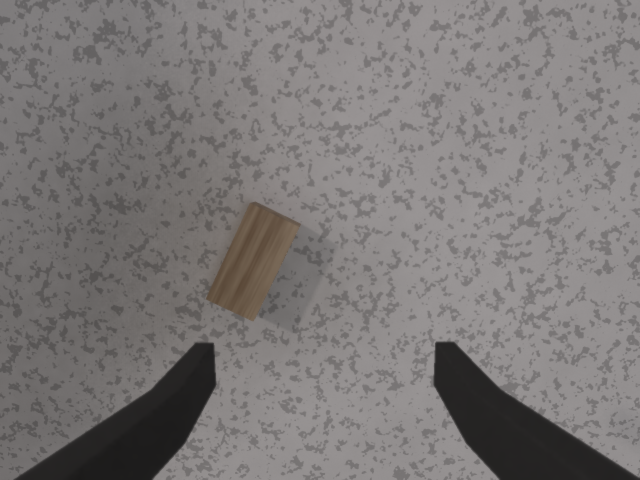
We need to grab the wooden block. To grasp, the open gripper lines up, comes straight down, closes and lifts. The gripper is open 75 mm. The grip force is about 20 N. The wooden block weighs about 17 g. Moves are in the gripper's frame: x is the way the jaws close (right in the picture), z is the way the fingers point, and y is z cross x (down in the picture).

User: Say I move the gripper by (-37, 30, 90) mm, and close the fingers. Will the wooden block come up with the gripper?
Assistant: No.

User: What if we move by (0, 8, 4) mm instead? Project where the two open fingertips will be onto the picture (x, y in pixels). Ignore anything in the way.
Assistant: (219, 381) and (430, 381)

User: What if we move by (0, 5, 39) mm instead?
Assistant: (241, 333) and (407, 333)
